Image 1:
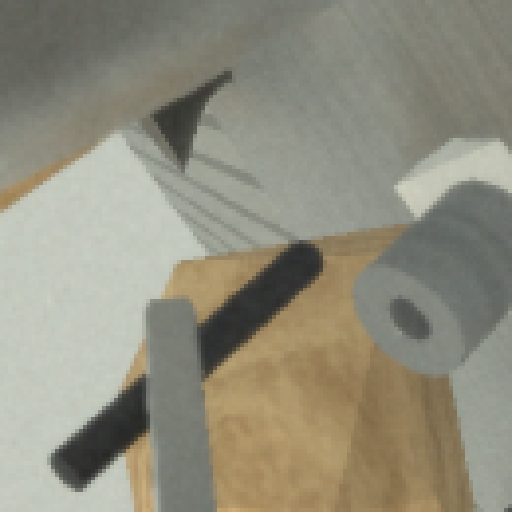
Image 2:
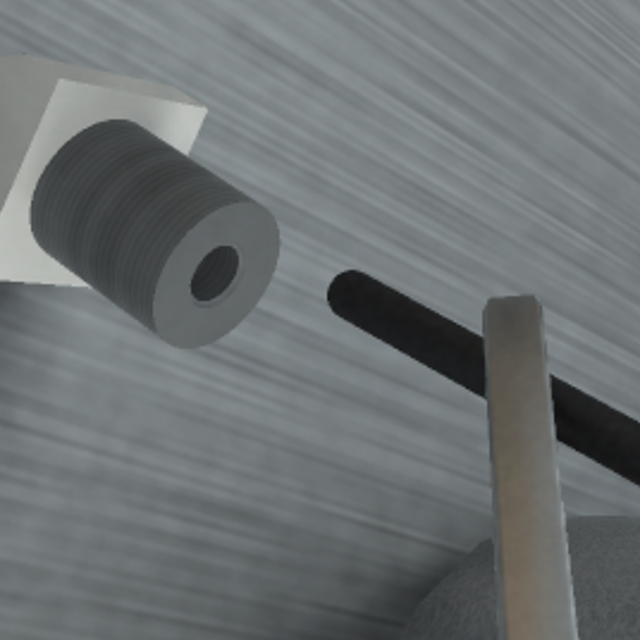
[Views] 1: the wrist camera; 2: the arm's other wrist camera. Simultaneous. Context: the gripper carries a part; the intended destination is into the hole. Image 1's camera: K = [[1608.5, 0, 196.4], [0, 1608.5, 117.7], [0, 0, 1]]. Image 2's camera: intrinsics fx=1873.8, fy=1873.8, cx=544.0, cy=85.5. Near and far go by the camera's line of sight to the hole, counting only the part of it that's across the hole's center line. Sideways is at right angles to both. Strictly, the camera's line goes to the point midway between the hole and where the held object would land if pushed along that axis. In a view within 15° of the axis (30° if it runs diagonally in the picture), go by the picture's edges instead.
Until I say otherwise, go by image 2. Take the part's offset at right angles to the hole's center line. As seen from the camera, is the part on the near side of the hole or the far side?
far
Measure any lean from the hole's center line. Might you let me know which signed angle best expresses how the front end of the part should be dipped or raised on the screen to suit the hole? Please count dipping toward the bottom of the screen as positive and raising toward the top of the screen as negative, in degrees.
-4°
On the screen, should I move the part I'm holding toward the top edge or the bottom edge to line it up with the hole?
bottom
